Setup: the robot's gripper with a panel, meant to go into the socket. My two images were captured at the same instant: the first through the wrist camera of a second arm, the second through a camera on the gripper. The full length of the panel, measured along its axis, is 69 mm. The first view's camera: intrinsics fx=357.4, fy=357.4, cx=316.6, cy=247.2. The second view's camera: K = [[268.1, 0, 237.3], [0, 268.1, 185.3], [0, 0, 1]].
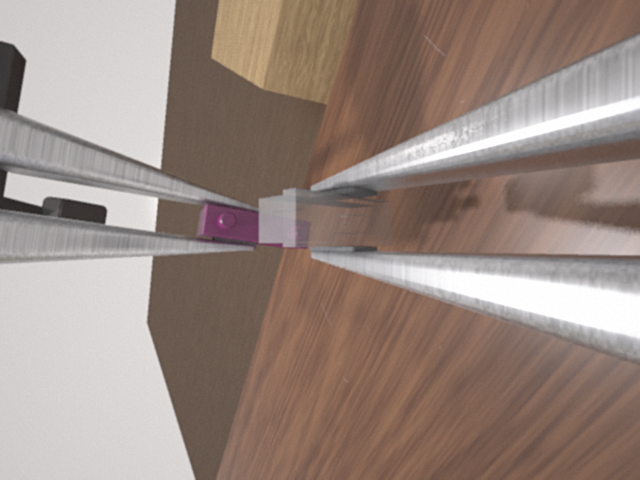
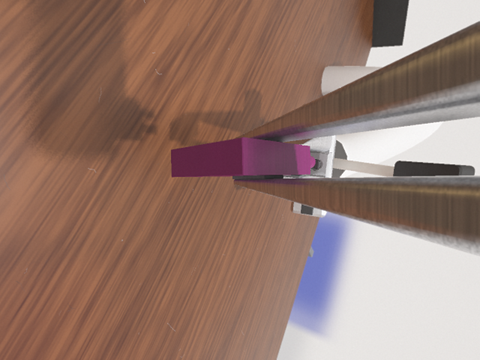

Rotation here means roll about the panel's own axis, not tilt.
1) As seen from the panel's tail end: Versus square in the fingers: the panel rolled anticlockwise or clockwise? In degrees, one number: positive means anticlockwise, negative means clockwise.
0
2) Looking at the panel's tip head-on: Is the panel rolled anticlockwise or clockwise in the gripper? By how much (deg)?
0 degrees
